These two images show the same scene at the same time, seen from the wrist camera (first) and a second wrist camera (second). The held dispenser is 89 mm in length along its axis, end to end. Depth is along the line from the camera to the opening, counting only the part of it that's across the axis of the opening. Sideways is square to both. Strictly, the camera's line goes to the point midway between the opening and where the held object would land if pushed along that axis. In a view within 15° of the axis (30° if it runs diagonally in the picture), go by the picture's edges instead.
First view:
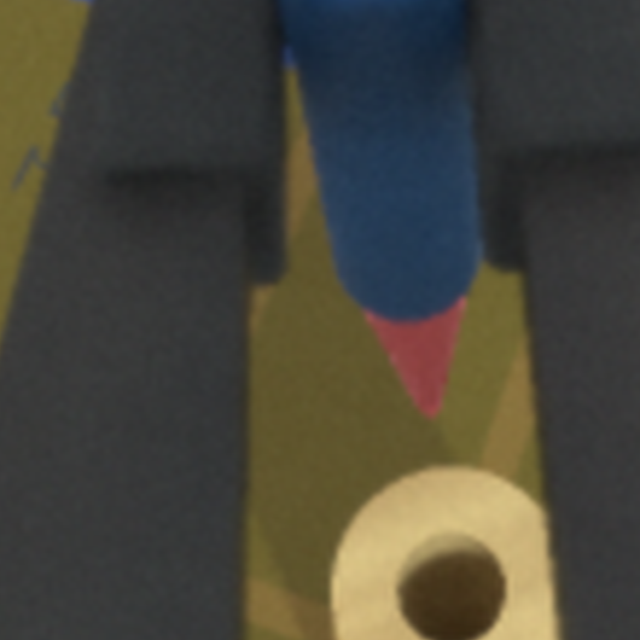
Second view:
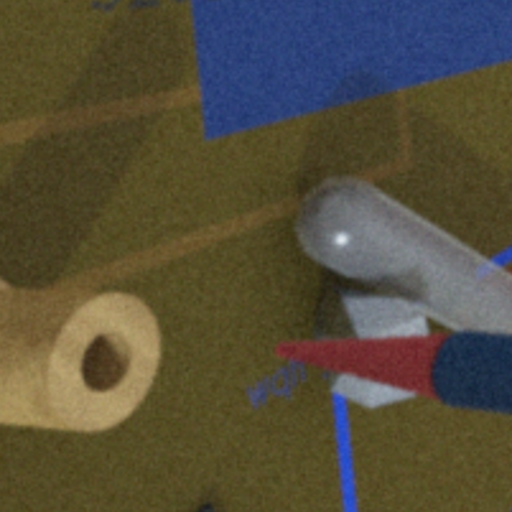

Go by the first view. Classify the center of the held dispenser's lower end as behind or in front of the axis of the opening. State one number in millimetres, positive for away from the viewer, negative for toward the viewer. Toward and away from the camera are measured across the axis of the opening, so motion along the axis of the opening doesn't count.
2.3

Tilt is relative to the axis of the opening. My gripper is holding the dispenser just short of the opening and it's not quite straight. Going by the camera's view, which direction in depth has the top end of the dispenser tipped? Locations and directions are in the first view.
Toward the camera

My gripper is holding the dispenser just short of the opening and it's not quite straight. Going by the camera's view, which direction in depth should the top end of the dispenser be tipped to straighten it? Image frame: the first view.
Away from the camera

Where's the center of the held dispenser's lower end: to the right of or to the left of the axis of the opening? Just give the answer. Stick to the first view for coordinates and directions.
Left

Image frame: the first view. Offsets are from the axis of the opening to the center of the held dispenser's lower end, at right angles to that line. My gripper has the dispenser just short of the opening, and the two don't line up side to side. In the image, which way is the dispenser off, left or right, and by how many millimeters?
Left, 1.3 mm

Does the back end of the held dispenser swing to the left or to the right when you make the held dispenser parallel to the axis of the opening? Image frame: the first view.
Right
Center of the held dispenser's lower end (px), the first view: [429, 404]
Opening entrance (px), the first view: [451, 589]
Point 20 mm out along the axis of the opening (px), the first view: [451, 479]
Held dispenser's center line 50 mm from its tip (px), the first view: [382, 67]
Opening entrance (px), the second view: [106, 360]
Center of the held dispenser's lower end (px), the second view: [279, 349]
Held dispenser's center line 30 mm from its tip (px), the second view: [481, 370]
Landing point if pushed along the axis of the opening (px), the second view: [116, 340]
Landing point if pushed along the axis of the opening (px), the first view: [431, 554]

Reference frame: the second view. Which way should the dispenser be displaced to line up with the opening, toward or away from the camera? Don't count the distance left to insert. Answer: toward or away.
toward

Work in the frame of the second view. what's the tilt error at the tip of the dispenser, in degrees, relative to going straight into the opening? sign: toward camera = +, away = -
-5°

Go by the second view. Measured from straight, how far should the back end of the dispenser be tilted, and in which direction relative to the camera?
5°, away from the camera
